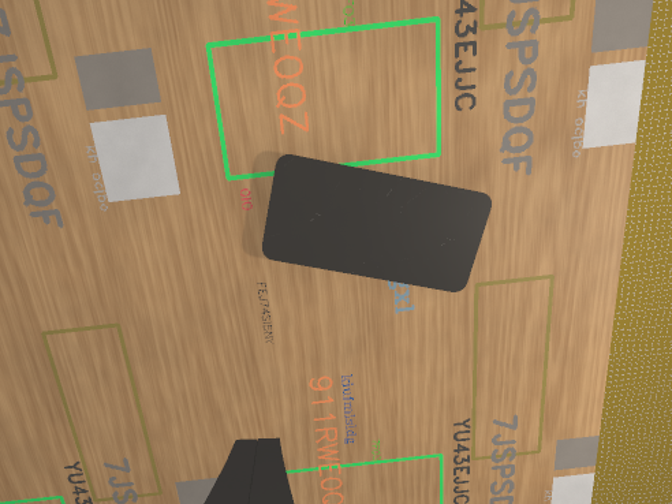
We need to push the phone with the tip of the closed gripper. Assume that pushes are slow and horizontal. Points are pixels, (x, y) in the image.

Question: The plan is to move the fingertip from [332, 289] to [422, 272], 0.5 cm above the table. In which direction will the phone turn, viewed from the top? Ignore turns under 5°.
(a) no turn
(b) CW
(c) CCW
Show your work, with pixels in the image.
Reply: In the image, it goes mostly right.
The center of mass is at [374, 226].
The push's line passes below the center of mass.
Pushing right, below the center of mass, turns it counterclockwise.
Answer: c
